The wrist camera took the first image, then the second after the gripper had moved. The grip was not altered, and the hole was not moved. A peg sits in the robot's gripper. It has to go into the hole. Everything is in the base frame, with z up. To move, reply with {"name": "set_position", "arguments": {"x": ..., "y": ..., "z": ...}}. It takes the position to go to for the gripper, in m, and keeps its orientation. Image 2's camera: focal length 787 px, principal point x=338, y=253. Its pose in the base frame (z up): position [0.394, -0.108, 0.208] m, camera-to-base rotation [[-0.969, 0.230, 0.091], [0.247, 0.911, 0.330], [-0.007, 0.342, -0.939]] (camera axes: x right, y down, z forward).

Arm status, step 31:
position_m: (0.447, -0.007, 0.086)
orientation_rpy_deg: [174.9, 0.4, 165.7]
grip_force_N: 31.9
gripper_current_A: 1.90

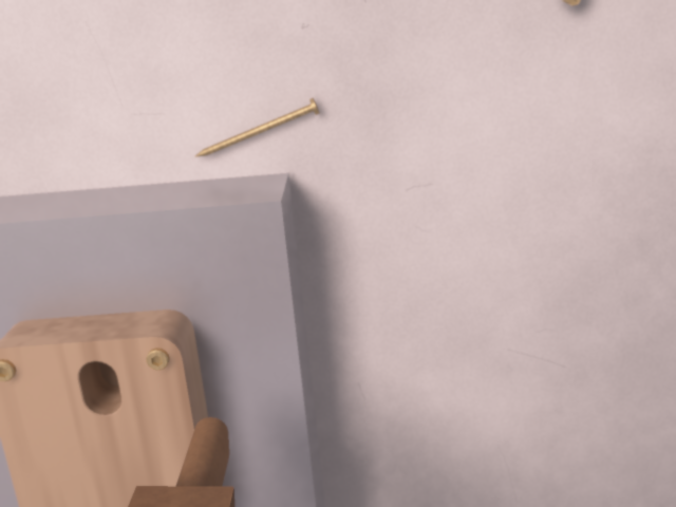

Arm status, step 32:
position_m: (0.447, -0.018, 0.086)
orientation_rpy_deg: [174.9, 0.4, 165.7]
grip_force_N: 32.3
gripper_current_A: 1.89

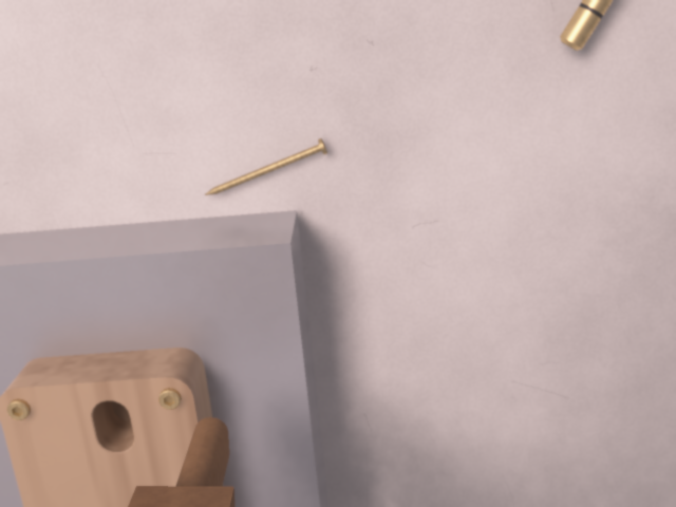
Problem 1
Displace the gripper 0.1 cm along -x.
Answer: {"name": "set_position", "arguments": {"x": 0.446, "y": -0.018, "z": 0.086}}

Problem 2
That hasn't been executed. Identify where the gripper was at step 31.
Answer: (0.447, -0.007, 0.086)
